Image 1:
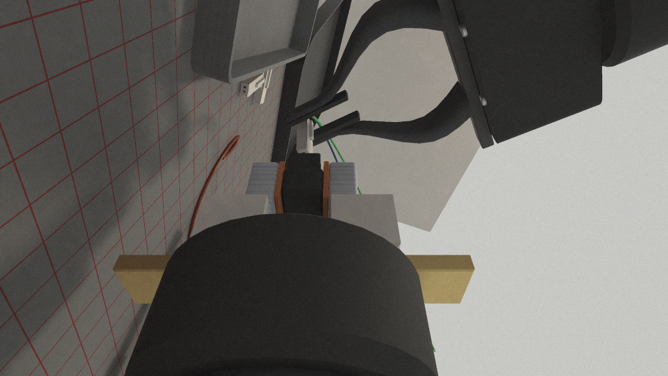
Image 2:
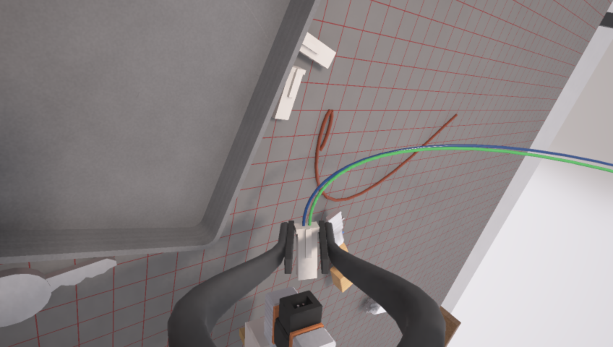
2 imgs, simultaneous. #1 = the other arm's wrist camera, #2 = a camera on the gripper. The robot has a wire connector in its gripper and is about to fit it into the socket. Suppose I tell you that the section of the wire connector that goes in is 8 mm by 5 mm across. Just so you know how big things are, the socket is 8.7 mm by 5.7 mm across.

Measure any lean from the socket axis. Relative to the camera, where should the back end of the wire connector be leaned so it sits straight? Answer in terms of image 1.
Away from the camera
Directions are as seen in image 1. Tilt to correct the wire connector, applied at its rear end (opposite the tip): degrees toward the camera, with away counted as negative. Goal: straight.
-3°
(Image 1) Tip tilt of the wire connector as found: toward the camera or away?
As found, the tip is tilted 3° away from the camera.
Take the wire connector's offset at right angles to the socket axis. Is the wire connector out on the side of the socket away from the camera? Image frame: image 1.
Yes
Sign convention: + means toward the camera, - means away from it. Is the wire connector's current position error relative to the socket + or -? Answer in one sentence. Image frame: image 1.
The error is -.
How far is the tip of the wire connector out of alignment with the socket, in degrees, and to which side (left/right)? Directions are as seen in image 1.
3 degrees, right
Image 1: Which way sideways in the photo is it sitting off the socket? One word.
left
